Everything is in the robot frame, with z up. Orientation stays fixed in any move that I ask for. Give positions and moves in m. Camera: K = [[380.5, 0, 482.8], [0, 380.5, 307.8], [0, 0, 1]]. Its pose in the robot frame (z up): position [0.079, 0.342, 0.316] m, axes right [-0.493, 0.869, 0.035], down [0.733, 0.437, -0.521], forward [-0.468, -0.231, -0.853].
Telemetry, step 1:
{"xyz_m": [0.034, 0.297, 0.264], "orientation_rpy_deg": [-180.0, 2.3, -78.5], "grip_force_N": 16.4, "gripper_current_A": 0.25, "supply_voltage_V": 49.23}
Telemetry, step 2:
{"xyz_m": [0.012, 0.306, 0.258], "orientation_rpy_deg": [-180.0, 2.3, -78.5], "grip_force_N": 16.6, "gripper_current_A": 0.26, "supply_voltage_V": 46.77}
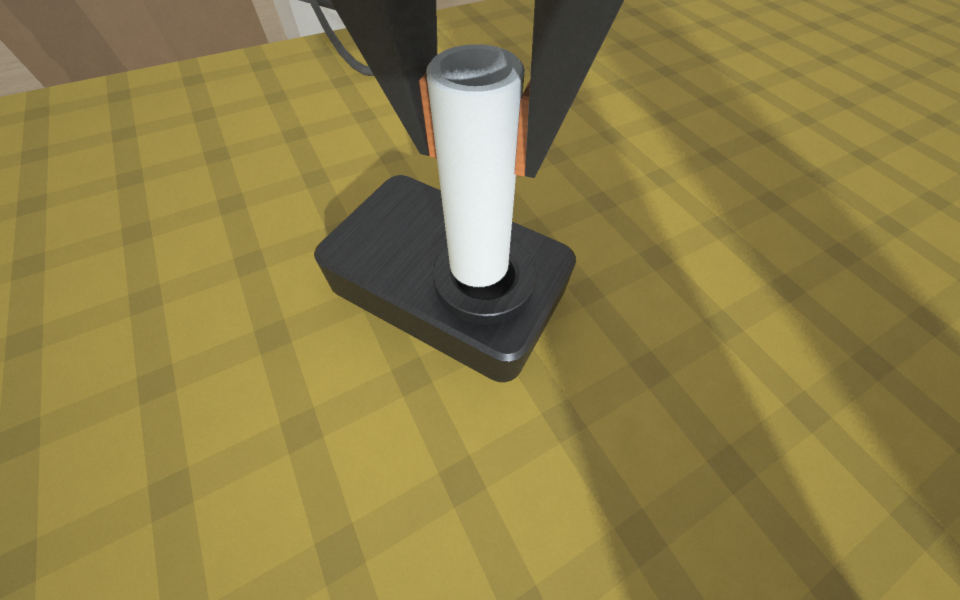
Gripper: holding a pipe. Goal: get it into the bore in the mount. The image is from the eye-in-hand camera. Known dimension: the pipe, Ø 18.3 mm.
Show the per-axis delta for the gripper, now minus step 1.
[-0.022, 0.009, -0.006]

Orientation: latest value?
[-180.0, 2.3, -78.5]

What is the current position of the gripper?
[0.012, 0.306, 0.258]

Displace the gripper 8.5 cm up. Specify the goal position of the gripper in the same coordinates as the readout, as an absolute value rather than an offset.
[0.012, 0.306, 0.343]
